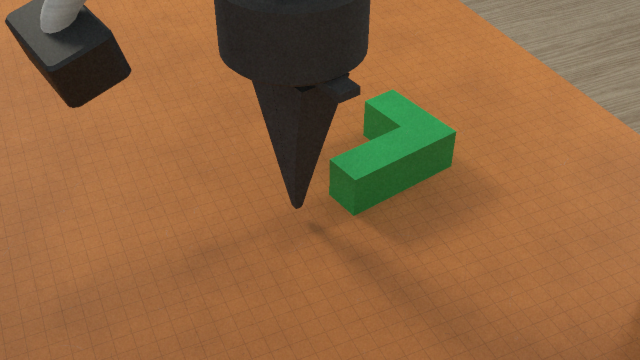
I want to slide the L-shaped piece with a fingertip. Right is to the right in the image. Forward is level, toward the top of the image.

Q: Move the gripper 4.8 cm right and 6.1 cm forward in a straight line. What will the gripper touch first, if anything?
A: The L-shaped piece
